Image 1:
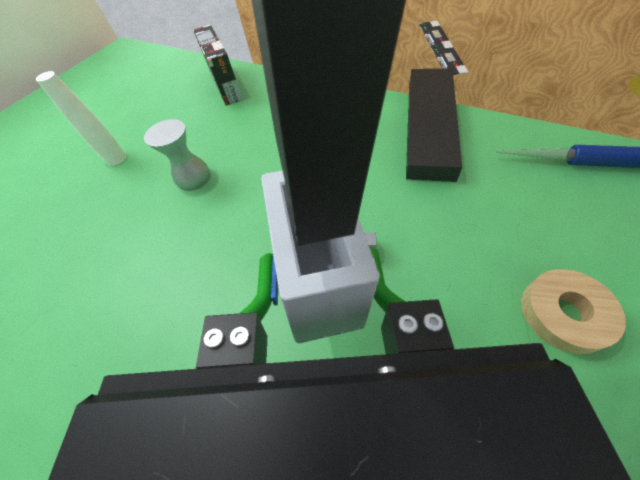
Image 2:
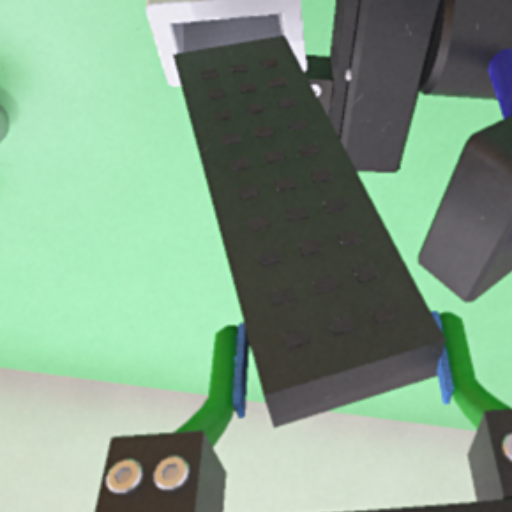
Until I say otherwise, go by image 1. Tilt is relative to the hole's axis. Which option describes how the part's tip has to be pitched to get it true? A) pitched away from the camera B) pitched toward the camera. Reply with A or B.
B
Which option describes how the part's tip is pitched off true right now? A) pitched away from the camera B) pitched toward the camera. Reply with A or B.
A
